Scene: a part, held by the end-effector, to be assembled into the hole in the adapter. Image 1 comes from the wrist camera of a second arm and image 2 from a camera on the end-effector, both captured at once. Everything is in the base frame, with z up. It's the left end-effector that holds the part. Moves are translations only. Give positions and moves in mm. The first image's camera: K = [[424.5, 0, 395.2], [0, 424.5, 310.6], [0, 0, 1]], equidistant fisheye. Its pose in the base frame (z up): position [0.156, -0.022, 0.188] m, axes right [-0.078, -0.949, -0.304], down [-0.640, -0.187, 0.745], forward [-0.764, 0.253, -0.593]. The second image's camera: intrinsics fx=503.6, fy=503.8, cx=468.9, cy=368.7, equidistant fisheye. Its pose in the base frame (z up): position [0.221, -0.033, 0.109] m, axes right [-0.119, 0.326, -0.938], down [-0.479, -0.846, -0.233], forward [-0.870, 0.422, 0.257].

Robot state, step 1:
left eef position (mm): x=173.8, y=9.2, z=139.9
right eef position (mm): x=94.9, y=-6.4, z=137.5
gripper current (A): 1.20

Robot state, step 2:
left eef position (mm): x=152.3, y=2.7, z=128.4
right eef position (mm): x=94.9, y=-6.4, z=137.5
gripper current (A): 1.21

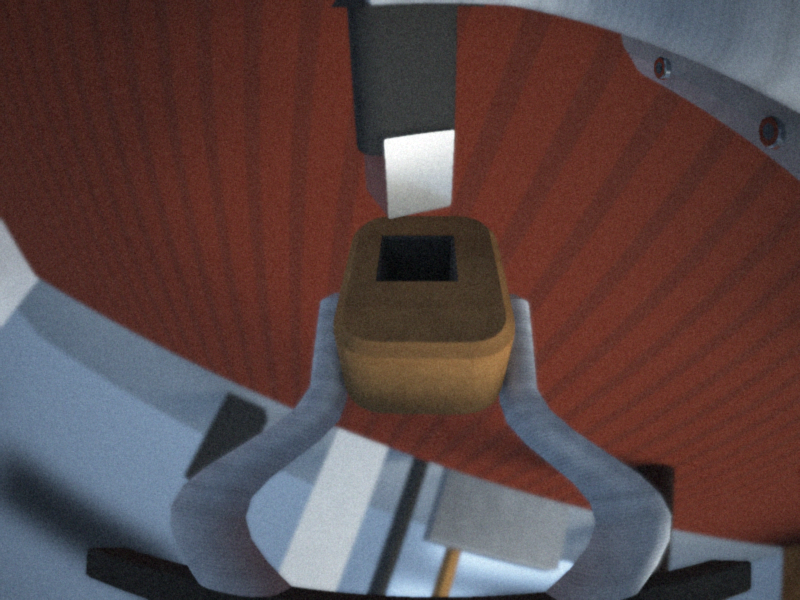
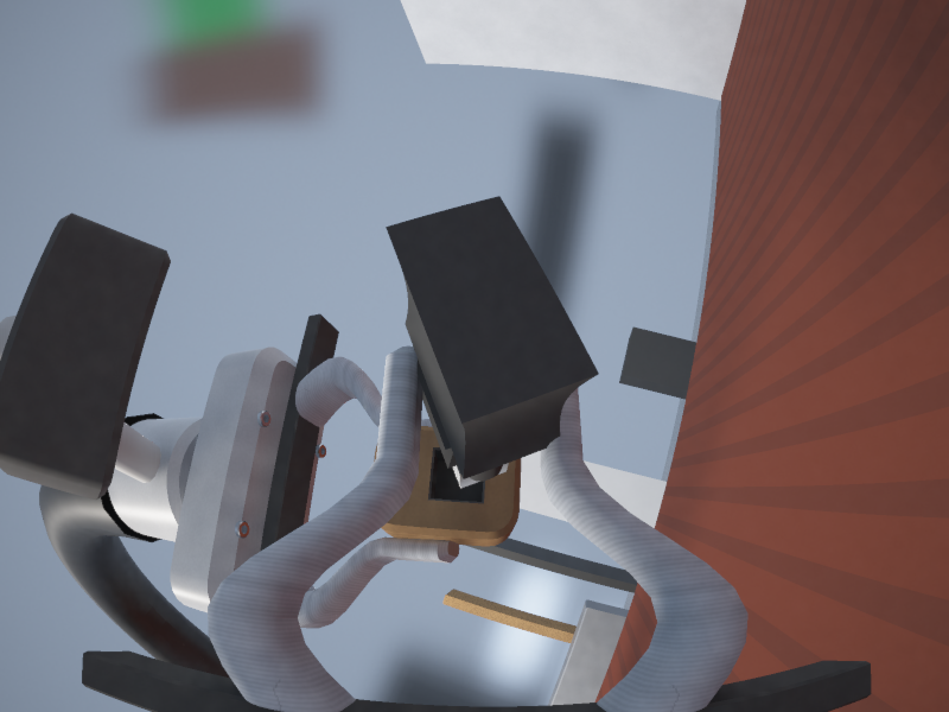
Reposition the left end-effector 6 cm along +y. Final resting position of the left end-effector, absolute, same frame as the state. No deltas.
x=152.3, y=62.7, z=128.4

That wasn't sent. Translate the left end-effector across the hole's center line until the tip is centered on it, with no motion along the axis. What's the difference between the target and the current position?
x=0.4, y=-2.6, z=3.4
